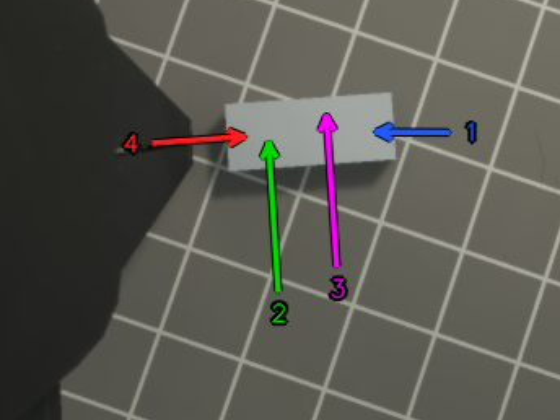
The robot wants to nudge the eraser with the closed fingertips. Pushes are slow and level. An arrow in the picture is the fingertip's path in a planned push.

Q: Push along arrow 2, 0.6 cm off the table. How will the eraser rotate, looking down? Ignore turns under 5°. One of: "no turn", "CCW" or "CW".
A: CW
